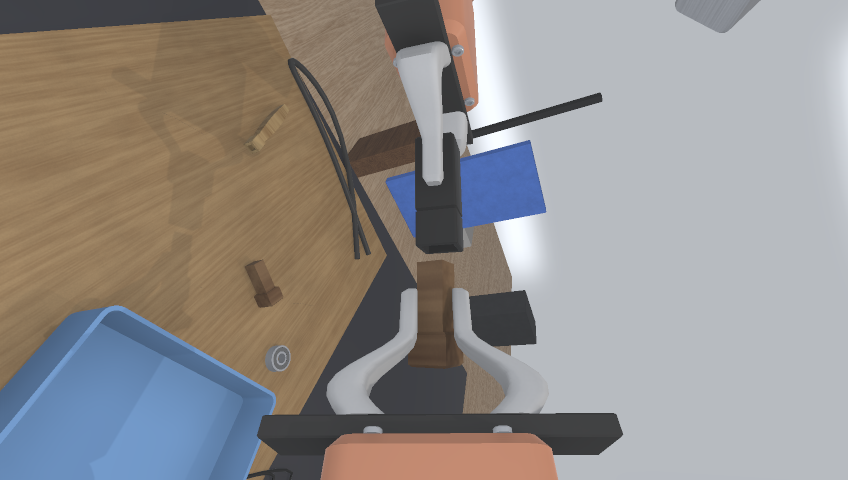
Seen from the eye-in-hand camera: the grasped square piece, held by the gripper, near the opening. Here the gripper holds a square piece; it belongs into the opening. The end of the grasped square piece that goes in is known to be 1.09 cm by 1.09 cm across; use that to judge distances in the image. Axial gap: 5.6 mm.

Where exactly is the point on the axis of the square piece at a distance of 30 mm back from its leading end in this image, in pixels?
(436, 341)
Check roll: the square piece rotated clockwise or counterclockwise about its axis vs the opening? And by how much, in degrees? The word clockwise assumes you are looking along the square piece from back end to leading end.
counterclockwise, 14 degrees
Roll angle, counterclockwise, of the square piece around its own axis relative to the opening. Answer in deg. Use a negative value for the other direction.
+14
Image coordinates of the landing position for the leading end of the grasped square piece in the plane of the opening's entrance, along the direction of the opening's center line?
(435, 249)
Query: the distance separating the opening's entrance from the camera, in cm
14.5 cm
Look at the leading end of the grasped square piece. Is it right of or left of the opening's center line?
left
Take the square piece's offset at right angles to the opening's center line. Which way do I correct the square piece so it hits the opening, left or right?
right
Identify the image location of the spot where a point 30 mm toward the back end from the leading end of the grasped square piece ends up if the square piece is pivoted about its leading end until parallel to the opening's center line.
(437, 341)
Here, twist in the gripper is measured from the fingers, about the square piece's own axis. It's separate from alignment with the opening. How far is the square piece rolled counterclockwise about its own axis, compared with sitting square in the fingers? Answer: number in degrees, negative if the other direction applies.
+27
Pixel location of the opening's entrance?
(440, 248)
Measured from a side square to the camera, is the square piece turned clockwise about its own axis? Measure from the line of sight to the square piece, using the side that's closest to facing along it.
no
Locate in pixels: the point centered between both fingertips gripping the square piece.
(434, 292)
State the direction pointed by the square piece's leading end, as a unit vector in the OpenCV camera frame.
[0.00, -0.97, 0.25]
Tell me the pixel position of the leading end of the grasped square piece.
(435, 263)
